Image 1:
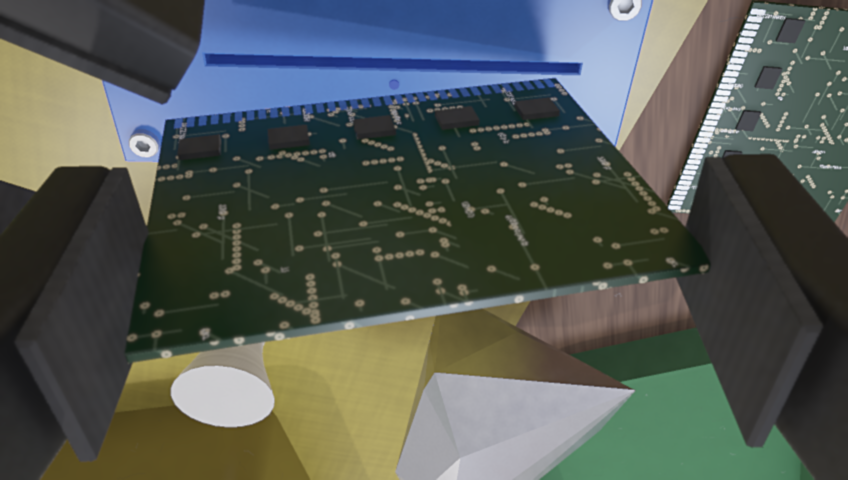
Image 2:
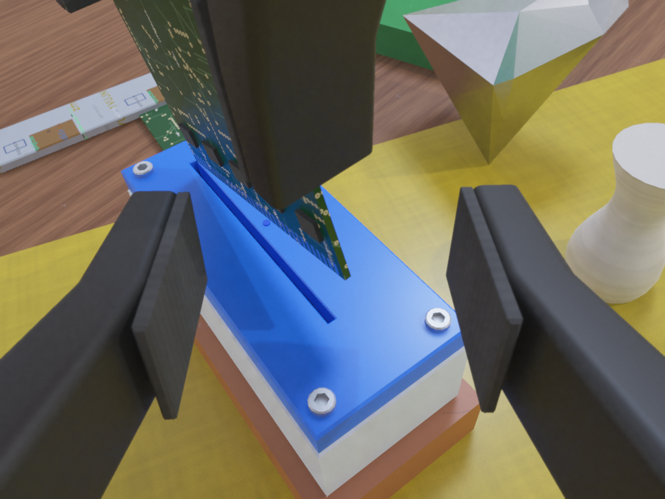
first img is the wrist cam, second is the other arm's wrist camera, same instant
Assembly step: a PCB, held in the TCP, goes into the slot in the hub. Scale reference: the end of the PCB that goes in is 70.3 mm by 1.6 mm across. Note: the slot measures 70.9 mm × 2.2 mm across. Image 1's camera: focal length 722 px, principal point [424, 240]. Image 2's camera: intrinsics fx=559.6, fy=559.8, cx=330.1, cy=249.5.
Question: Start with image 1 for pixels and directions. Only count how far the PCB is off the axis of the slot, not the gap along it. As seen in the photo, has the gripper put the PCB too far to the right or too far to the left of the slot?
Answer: It has put it too far to the left.
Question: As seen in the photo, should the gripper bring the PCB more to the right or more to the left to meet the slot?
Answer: It should bring it more to the right.
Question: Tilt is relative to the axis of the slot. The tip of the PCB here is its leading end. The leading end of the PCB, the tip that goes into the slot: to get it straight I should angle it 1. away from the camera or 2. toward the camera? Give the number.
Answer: 2
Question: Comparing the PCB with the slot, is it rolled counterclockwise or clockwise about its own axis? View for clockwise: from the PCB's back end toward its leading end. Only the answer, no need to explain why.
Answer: counterclockwise
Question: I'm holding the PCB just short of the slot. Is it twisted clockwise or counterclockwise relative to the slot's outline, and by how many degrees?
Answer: Counterclockwise, 3 degrees.
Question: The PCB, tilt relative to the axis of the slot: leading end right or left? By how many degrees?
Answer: left, 10 degrees
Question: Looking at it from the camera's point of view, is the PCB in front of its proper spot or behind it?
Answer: behind
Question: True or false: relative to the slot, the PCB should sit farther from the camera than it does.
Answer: False
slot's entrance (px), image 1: [394, 64]
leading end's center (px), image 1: [368, 101]
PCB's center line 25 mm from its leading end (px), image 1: [392, 171]
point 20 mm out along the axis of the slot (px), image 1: [392, 122]
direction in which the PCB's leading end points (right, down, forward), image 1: [-0.20, -0.58, 0.79]
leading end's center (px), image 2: [261, 209]
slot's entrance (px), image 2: [253, 230]
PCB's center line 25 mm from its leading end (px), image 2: [222, 124]
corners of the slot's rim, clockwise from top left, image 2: [190, 164], [197, 161], [333, 315], [325, 320]
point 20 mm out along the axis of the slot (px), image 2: [239, 174]
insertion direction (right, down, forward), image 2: [0.06, 0.64, 0.77]
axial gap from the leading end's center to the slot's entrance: 11 mm
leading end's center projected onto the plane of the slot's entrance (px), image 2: [267, 237]
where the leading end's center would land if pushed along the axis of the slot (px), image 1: [370, 72]
